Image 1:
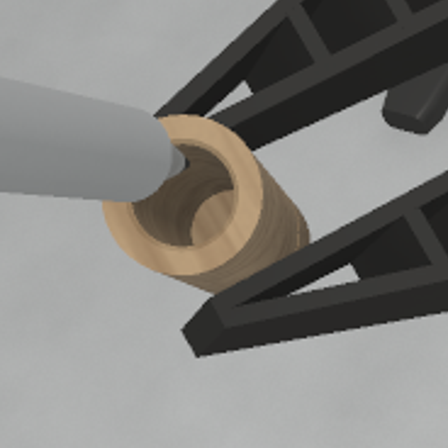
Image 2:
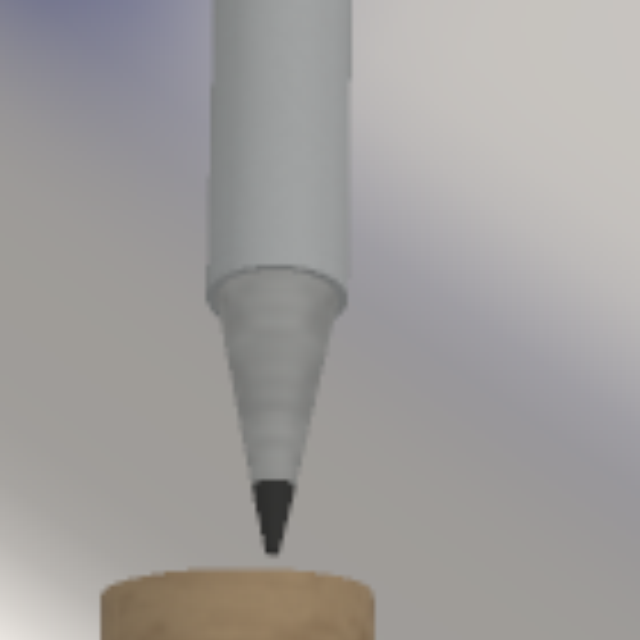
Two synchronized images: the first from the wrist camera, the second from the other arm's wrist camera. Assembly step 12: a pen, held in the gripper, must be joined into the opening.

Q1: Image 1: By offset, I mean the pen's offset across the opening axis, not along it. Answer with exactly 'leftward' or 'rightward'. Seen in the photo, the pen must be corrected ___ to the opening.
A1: leftward

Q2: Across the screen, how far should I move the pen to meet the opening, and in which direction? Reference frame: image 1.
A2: 0.7 mm to the left

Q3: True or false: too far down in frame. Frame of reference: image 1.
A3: False

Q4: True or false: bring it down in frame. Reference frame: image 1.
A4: True

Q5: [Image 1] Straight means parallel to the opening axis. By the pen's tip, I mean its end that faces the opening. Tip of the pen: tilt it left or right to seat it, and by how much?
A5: Left by 10°

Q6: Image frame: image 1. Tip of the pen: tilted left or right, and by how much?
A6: Right by 10°

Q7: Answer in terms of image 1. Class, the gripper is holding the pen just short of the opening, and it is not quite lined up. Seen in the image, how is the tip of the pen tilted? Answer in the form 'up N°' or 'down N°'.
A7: up 4°

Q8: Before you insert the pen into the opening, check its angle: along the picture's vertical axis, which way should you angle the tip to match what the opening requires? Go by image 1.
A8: Down
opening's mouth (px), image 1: x=182, y=194
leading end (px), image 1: x=186, y=164
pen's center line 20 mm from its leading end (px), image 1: x=112, y=152
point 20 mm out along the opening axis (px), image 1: x=148, y=170
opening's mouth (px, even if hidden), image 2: x=237, y=595
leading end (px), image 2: x=272, y=552
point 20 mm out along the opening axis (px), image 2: x=235, y=266
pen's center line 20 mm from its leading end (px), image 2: x=278, y=246
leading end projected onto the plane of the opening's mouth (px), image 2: x=272, y=588
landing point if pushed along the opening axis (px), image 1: x=189, y=166

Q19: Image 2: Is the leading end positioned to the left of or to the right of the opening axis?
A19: right

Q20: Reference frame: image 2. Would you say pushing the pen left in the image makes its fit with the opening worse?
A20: No
